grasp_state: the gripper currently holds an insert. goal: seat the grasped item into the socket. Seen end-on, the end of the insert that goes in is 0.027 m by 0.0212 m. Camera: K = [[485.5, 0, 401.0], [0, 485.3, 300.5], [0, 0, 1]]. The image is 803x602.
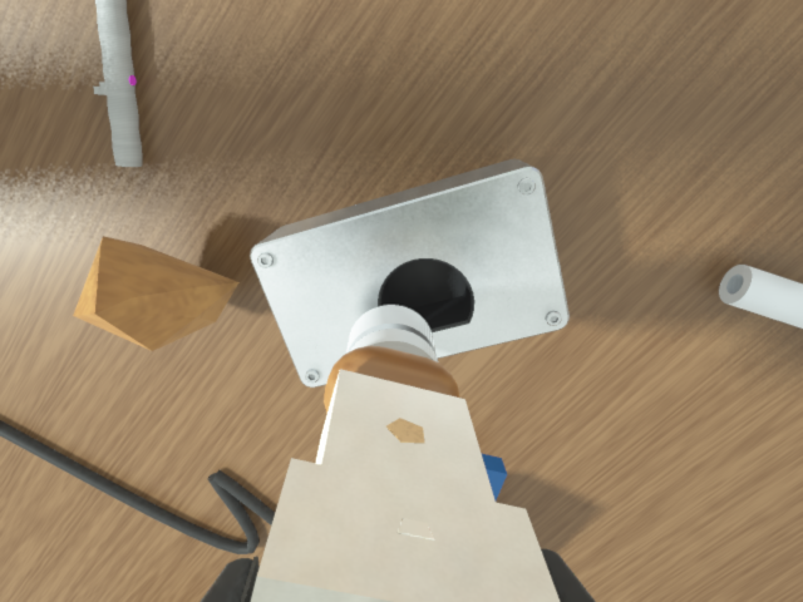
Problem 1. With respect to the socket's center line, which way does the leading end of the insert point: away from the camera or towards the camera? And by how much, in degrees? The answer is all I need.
2° away

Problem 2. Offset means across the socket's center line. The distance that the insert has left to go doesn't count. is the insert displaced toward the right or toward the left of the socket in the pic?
toward the left

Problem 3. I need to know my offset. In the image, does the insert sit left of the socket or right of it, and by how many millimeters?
Left of it, 10 mm

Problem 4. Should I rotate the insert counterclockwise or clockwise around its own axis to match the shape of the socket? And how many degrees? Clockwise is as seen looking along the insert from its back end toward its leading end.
33° counterclockwise

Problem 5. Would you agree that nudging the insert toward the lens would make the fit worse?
No

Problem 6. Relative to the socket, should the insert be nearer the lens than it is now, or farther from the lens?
Nearer

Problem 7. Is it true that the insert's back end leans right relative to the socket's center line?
yes

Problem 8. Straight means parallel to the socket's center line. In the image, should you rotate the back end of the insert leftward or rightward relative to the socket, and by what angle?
Leftward, 5°

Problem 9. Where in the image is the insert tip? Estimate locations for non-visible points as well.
(391, 342)

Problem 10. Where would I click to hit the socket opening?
(425, 304)

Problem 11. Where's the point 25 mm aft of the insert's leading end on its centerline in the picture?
(391, 380)

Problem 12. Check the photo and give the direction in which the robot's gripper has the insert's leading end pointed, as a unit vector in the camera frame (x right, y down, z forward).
[-0.03, -0.33, 0.94]

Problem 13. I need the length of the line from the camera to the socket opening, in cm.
16.4 cm

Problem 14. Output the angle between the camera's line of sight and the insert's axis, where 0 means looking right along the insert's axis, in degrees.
24

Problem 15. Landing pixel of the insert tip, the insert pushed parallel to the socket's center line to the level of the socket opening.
(393, 327)

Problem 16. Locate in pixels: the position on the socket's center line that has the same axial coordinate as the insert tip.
(425, 318)

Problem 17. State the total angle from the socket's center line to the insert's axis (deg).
5
